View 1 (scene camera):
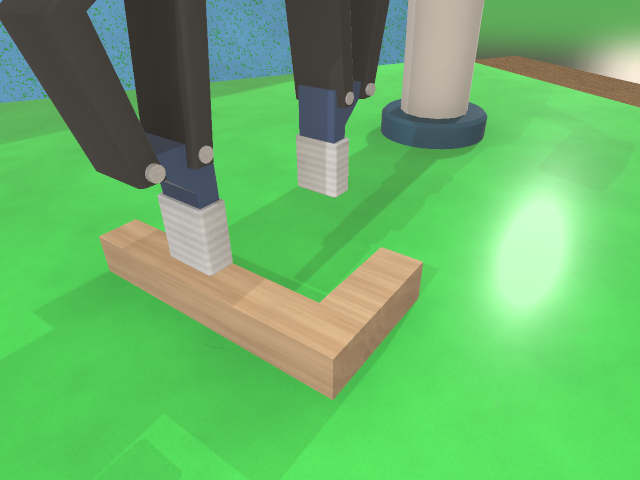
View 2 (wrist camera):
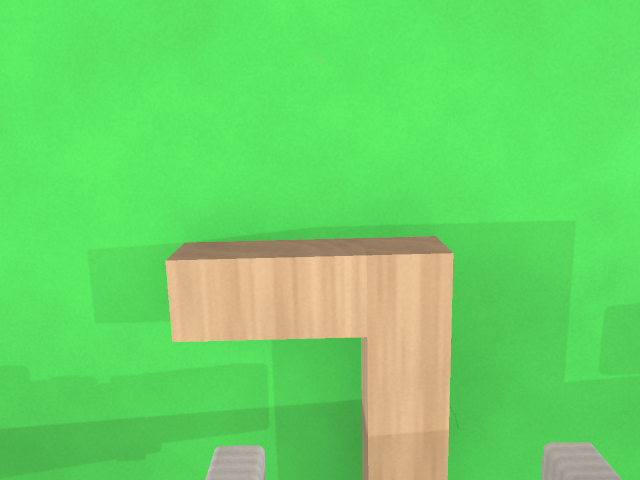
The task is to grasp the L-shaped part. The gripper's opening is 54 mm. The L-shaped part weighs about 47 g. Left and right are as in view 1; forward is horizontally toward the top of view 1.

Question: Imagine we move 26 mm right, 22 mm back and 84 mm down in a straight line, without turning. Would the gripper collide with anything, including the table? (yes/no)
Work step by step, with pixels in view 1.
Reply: Path of the gripper's tip: [270, 219] to [341, 419]
Height above the table: 53 mm to -31 mm
After 36 mm, a finger hits the L-shaped part at [358, 278].
Answer: yes
